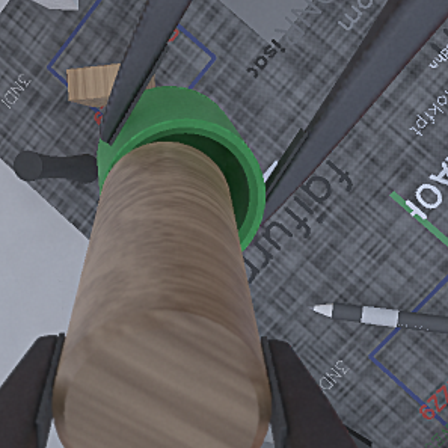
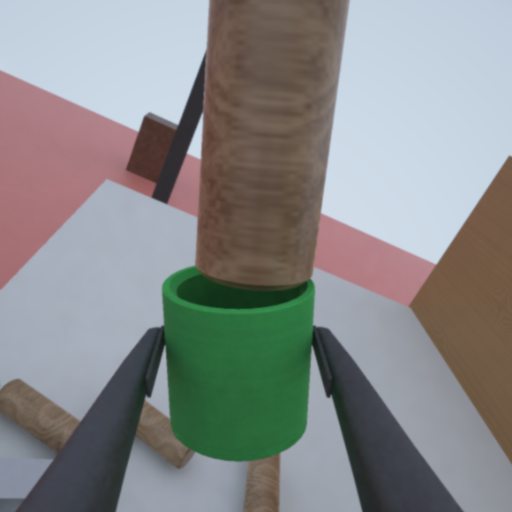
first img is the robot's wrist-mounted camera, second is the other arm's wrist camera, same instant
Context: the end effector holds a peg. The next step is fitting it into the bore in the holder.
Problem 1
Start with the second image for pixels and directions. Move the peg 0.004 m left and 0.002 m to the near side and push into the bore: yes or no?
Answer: No. Swing the peg's back end 4.6 deg left and 2.8 deg to the near side, pivoting on its tip. Then make that move, and slide it straight in.
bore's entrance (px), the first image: [183, 202]
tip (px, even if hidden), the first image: [165, 203]
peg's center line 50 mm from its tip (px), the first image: [163, 283]
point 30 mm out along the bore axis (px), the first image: [198, 245]
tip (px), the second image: [253, 274]
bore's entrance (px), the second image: [238, 282]
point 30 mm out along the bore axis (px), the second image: [238, 164]
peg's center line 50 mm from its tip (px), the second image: [272, 67]
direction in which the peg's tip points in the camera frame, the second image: [-0.07, 0.93, 0.35]
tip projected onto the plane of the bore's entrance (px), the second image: [253, 279]
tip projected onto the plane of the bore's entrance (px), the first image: [164, 202]
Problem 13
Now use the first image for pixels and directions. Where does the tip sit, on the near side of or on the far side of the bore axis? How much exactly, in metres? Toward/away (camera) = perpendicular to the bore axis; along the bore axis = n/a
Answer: near side, 0.002 m
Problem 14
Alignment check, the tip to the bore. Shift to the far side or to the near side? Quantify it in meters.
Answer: far side, 0.002 m
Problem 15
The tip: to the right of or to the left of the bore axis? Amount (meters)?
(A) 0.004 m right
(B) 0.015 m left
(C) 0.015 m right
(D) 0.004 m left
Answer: D
